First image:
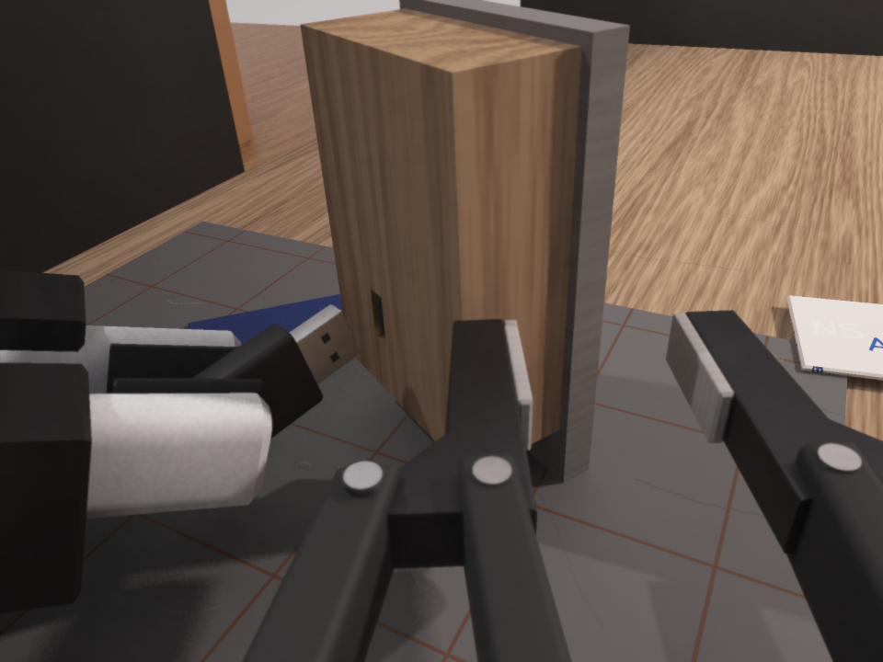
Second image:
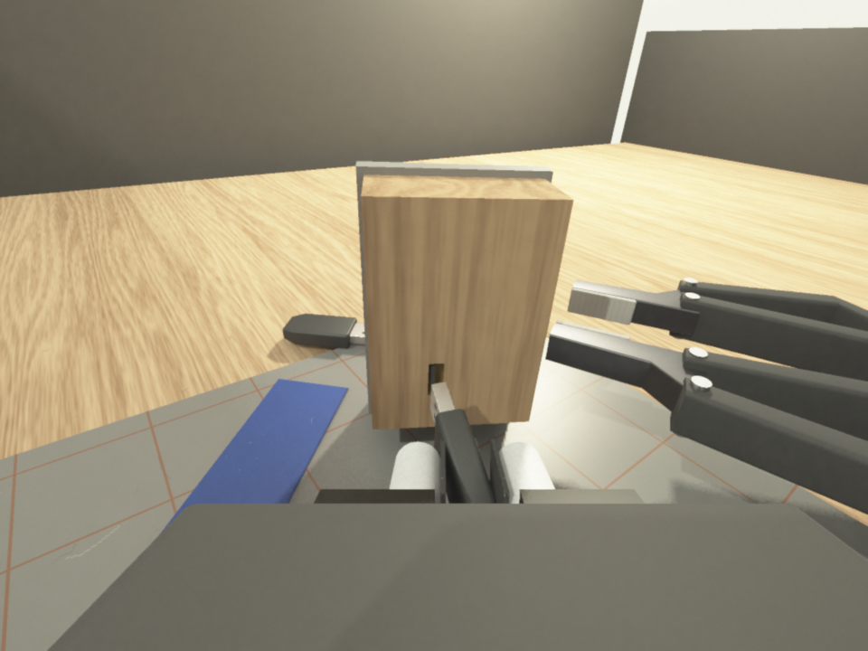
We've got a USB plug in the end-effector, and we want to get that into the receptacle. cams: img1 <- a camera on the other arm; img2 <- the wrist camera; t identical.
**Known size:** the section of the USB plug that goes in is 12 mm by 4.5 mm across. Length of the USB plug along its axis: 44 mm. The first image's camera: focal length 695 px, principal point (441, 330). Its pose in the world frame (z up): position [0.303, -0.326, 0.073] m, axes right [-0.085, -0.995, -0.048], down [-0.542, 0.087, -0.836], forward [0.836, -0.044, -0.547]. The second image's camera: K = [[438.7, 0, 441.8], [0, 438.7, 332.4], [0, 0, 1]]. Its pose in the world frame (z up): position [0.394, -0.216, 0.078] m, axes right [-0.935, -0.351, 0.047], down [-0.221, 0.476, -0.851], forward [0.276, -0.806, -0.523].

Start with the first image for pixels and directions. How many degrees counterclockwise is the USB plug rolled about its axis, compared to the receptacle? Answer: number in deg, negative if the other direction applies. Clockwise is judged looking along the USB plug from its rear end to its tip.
2.7
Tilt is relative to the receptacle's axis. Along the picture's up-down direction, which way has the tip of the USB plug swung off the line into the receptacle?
Upward
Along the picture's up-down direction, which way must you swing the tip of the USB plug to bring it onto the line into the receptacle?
Downward
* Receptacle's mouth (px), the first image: (378, 317)
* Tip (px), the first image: (346, 328)
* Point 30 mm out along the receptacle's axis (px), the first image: (244, 366)
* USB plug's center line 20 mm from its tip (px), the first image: (267, 384)
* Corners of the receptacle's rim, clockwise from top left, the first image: (370, 288), (381, 297), (386, 346), (375, 336)
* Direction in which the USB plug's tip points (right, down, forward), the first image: [0.73, -0.56, 0.40]
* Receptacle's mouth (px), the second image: (435, 379)
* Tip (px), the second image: (437, 395)
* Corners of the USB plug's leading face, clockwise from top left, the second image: (431, 383), (446, 381), (444, 405), (430, 408)
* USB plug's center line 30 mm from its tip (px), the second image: (466, 488)
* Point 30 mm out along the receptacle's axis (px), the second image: (448, 451)
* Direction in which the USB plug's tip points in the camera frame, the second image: [-0.25, -0.68, 0.69]
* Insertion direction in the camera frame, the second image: [-0.12, -0.52, 0.84]
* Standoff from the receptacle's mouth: 8 mm
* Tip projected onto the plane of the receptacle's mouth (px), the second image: (435, 379)
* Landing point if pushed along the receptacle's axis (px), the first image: (378, 317)
